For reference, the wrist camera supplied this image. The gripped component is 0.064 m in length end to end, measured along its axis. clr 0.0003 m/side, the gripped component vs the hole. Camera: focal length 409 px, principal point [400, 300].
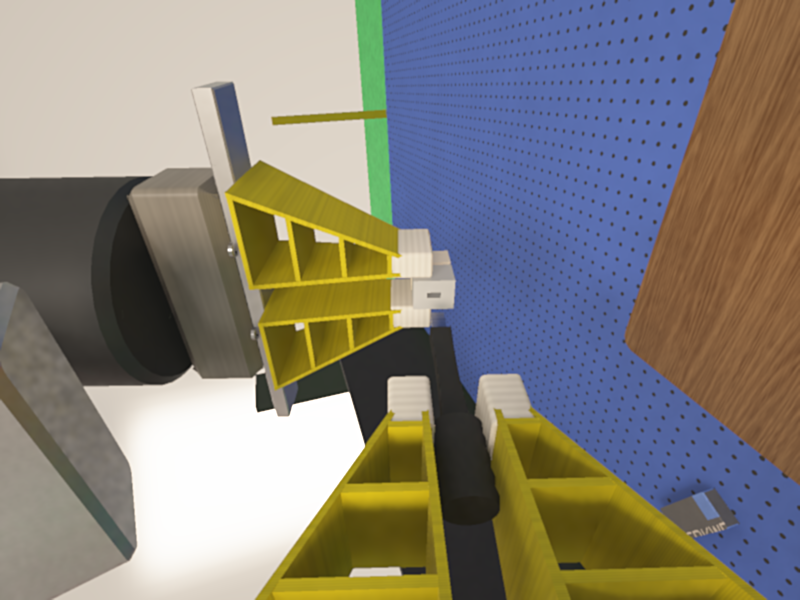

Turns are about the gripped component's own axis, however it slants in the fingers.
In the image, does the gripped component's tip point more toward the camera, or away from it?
away
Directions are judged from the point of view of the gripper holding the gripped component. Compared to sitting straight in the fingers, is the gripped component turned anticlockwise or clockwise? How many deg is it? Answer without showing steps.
0.0°
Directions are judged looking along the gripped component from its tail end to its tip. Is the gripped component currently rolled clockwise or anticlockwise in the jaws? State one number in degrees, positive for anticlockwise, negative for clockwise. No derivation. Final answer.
0.0
